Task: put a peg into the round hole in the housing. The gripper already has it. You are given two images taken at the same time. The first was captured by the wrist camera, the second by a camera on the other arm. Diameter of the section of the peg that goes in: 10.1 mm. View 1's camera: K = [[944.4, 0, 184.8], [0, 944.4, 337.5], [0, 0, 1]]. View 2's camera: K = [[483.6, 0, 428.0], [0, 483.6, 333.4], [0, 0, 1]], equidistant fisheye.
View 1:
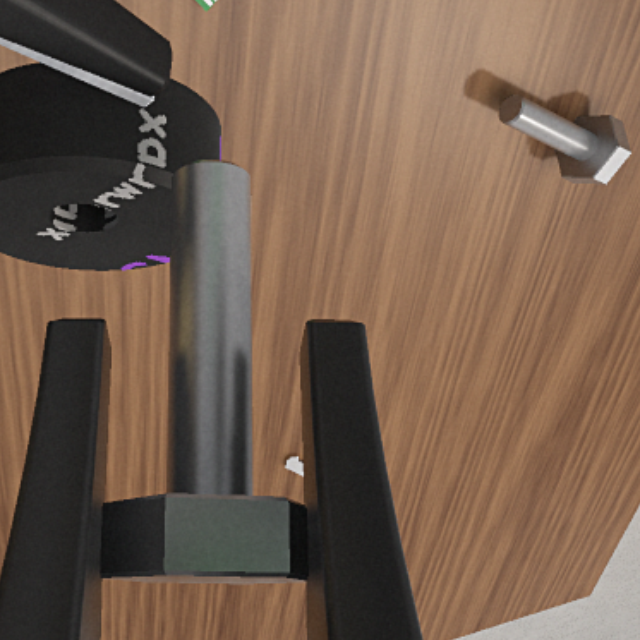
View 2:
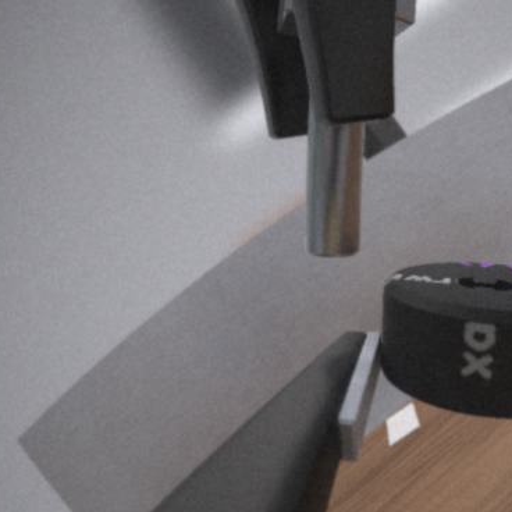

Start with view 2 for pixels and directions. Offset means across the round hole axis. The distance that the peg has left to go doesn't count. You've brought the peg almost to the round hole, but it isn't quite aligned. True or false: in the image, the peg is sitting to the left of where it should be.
True
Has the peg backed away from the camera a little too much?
Yes
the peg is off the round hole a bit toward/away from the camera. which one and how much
away, 6.4 mm
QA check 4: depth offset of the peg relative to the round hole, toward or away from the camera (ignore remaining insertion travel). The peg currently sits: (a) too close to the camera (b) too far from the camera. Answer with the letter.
b
